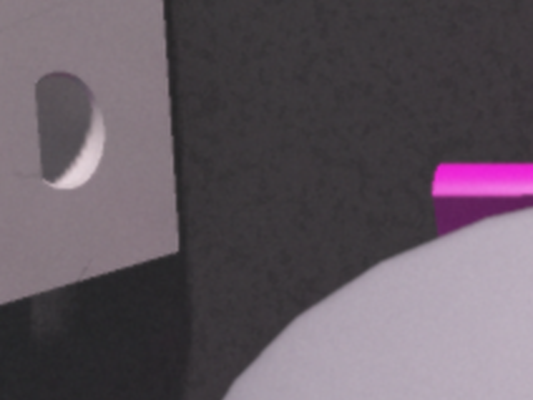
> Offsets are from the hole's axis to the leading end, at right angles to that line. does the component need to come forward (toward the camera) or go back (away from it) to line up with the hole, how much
forward, 8.2 mm

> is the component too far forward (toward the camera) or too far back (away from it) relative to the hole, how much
too far back, 8.2 mm

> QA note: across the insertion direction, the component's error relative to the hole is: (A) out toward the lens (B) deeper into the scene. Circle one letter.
B

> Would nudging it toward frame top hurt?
No

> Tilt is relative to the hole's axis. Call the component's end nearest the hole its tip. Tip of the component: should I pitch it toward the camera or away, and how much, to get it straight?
Away, 6.9°

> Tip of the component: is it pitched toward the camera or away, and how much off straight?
Toward, 6.9°

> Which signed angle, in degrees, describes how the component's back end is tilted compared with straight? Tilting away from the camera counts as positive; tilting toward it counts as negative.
+6.9°
